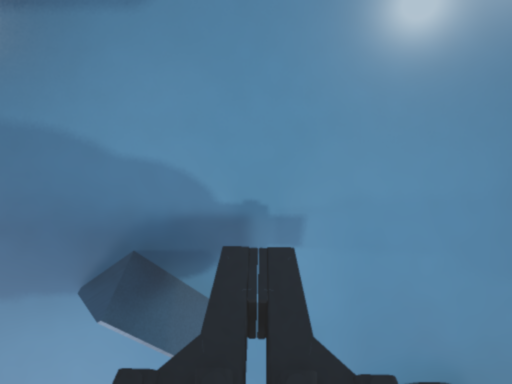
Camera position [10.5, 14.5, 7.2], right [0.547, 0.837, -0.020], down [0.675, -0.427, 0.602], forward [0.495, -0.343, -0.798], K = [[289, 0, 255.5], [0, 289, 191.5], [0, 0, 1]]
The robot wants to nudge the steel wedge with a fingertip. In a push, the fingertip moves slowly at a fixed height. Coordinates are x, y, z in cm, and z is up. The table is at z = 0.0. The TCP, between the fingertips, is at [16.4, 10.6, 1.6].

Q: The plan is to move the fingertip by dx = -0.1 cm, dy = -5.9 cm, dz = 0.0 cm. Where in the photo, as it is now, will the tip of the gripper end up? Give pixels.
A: [123, 319]

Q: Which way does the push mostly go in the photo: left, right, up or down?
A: left

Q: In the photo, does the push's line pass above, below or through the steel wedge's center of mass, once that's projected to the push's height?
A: Above it

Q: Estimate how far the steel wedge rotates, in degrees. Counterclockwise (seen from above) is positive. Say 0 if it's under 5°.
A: 45
